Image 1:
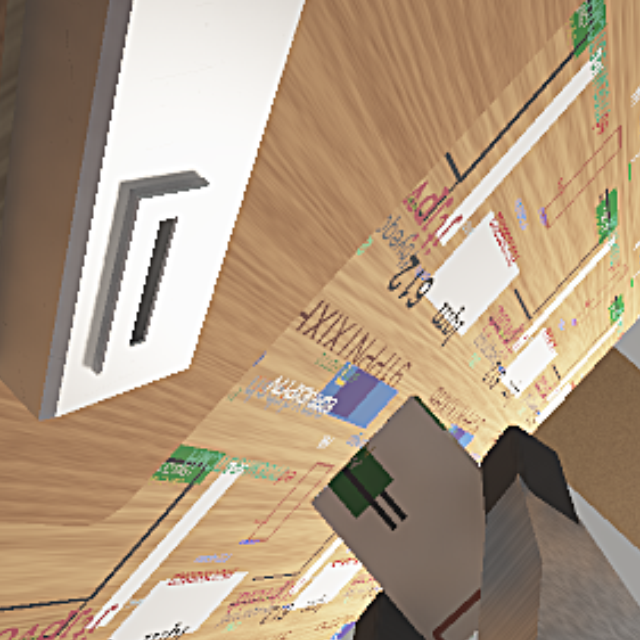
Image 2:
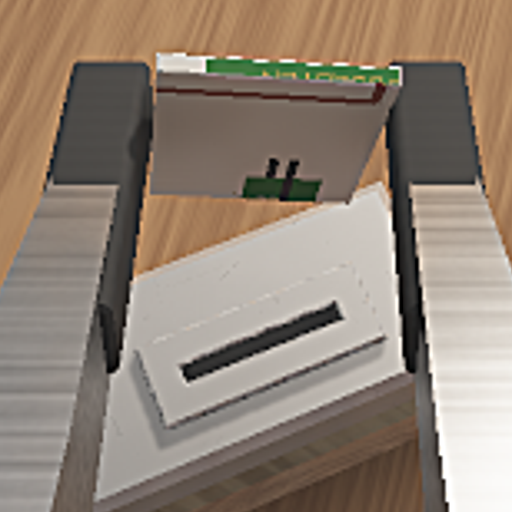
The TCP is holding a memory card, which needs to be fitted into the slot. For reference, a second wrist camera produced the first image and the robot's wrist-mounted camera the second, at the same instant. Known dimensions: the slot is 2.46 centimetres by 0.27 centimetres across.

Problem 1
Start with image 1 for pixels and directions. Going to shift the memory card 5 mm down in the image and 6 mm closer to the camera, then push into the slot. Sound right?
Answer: Not yet. Swing the memory card's back end 5° up in the image, pivoting on its leading end. Roll it 23° counterclockwise, as seen from its back end. Then make that move, and slide it straight in.
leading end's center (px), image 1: (361, 449)
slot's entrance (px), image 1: (152, 285)
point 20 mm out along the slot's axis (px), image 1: (238, 370)
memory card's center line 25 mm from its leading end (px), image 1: (469, 574)
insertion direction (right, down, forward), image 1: [-0.71, -0.68, 0.20]
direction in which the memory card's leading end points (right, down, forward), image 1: [-0.65, -0.74, 0.17]
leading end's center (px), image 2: (250, 191)
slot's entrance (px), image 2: (261, 341)
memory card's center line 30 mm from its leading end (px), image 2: (277, 78)
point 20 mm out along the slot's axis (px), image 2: (263, 300)
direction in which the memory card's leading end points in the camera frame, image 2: [-0.13, 0.42, 0.90]
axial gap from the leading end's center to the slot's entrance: 40 mm
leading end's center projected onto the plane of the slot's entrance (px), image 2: (249, 294)
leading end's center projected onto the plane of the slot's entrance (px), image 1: (188, 280)
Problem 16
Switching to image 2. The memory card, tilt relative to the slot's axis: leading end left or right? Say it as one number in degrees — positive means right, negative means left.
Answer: -5
